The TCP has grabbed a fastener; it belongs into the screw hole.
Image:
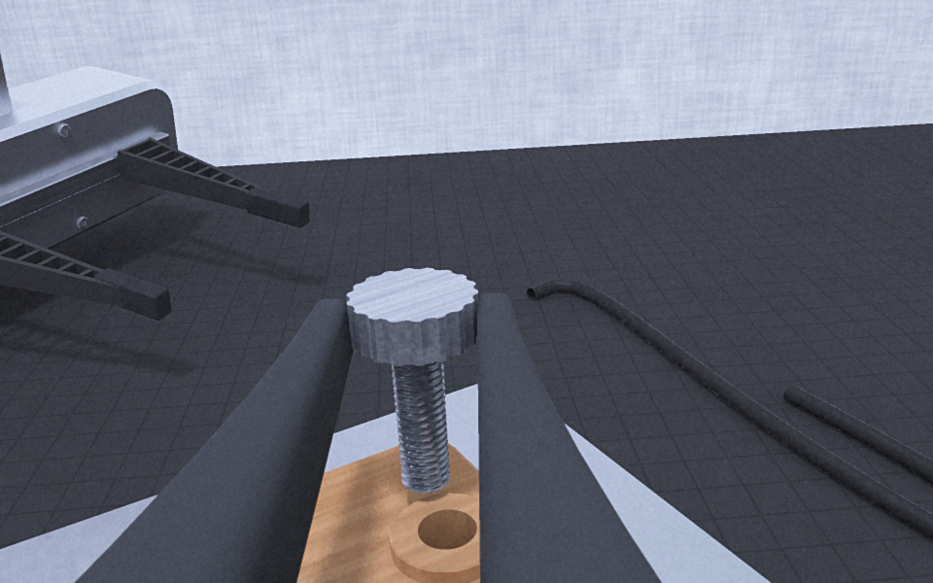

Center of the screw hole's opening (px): (447, 528)
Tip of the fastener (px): (426, 479)
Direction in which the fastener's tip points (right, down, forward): [0.04, 0.91, 0.41]
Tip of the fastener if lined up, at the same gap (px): (446, 519)
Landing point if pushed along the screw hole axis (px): (426, 489)
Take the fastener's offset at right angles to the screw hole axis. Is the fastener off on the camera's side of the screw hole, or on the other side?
the other side
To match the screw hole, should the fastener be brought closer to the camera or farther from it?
Closer
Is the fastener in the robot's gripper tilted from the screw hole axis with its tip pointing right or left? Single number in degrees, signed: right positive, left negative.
0
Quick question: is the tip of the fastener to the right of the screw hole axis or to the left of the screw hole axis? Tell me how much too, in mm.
3.4 mm left
